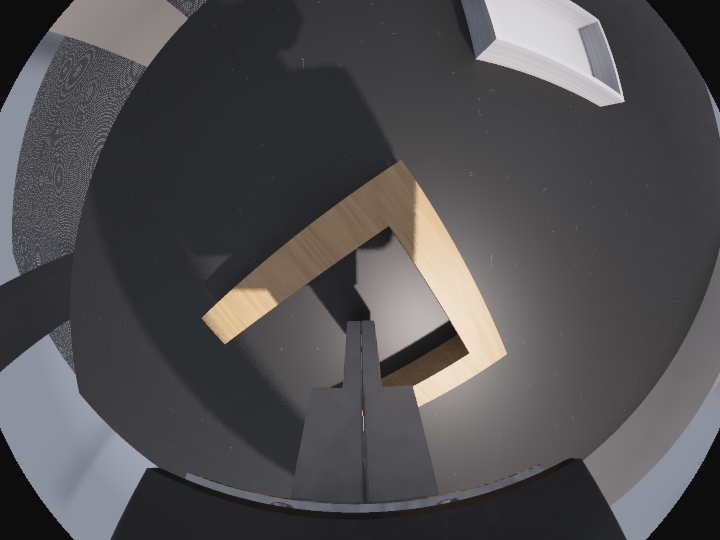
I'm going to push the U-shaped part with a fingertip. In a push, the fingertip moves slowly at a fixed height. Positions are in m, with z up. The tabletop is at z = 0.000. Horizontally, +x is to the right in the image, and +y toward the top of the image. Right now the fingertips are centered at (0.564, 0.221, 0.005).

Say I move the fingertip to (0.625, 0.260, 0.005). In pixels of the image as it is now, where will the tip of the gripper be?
(474, 266)

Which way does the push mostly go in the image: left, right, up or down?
right

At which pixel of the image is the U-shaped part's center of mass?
(381, 323)

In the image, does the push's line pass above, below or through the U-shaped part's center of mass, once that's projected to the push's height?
Through it

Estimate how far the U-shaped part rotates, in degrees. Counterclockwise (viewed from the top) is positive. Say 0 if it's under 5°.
0

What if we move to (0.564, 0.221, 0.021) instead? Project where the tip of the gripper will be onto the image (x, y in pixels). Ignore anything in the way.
(361, 349)

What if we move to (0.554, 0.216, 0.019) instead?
(340, 355)

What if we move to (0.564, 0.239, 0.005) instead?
(361, 303)
